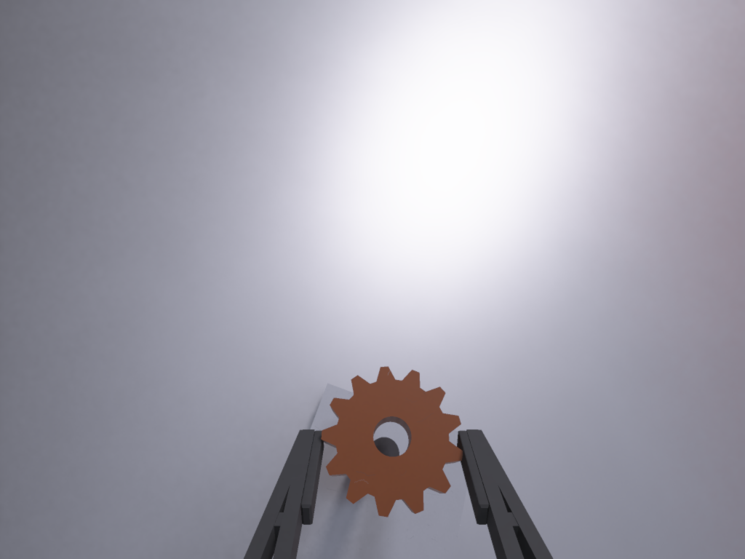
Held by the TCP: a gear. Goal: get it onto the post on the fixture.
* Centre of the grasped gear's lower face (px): [390, 440]
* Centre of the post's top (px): [384, 453]
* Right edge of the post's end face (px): [399, 453]
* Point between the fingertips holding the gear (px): [390, 438]
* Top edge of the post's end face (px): [384, 437]
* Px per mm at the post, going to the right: 3.1
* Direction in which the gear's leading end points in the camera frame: [0.00, 0.45, 0.90]
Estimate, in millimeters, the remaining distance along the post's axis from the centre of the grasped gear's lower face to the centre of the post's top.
Unclear when looking along the axis: about 3 to 18 mm. A look from the side would settle it.
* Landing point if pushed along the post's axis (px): [381, 444]
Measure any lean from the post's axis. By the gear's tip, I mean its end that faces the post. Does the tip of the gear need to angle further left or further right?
Further left
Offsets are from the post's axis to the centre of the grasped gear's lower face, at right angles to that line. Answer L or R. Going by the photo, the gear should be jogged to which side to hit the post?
R
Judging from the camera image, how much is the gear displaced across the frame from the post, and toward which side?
0.9 mm toward the left
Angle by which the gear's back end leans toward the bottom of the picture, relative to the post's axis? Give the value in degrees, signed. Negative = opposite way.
-1
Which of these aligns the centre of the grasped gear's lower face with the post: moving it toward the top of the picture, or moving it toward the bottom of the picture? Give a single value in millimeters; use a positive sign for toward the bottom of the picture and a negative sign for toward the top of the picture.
2.5
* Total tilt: 9°
